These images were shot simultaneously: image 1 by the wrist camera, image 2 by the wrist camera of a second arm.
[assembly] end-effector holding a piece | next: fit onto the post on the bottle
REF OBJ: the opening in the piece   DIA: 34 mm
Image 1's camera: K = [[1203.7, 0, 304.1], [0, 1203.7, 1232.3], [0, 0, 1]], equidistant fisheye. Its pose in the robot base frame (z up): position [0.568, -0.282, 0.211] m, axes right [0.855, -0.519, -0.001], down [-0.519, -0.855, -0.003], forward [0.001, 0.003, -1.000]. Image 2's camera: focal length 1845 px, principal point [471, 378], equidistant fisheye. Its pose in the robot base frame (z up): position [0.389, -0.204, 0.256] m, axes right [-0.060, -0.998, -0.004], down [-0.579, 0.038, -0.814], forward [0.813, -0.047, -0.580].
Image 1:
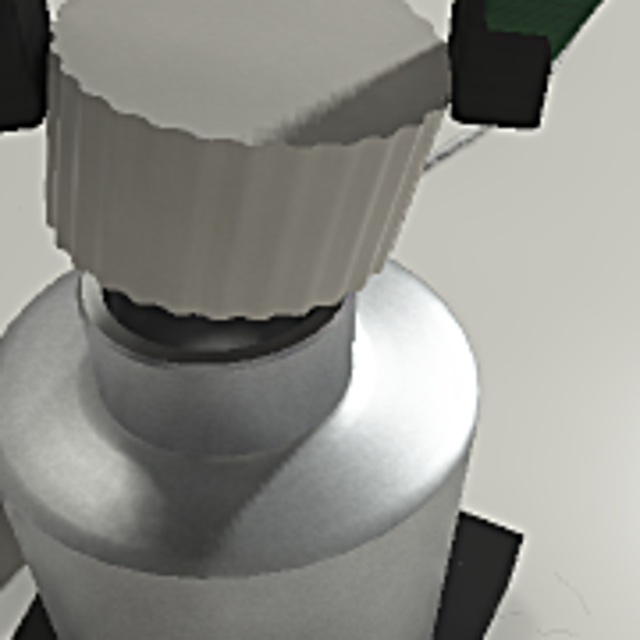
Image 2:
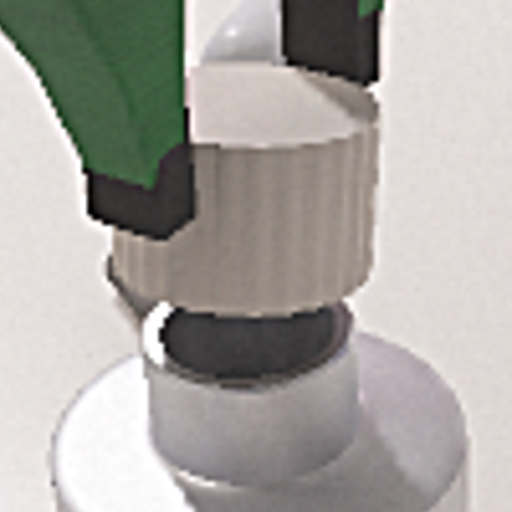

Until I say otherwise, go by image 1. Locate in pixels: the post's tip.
[216, 273]
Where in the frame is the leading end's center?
[222, 205]
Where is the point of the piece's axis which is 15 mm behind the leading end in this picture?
[242, 106]
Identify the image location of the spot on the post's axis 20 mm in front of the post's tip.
[204, 148]
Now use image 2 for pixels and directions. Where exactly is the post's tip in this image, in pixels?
[247, 327]
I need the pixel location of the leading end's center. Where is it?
[242, 262]
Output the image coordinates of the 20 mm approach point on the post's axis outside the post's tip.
[237, 210]
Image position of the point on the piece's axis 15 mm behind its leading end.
[245, 164]
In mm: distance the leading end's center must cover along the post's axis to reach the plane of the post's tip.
10.4 mm
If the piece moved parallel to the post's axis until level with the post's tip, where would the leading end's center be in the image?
[247, 321]
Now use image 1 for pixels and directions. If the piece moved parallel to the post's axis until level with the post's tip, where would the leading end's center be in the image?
[227, 267]
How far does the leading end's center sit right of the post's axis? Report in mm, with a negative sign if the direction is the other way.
1.4
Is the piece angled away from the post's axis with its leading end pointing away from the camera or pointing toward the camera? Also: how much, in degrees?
1° away
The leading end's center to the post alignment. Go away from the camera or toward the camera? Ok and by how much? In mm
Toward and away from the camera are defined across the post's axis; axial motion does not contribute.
0.8 mm toward
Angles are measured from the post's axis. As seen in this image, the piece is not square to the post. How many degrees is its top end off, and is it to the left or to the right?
10 degrees, to the right
